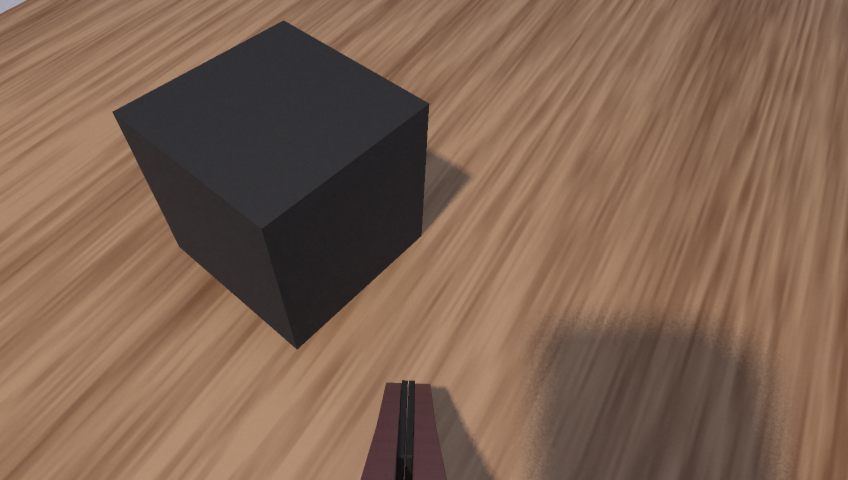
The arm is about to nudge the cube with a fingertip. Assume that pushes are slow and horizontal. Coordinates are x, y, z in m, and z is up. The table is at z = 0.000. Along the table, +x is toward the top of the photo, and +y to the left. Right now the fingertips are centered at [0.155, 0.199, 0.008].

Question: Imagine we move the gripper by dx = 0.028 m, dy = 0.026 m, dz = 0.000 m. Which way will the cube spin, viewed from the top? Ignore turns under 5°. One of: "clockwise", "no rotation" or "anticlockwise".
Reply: clockwise

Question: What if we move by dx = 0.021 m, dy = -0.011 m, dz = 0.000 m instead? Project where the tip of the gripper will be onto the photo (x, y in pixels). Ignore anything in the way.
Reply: [456, 315]

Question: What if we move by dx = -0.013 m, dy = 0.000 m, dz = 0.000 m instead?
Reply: [406, 464]
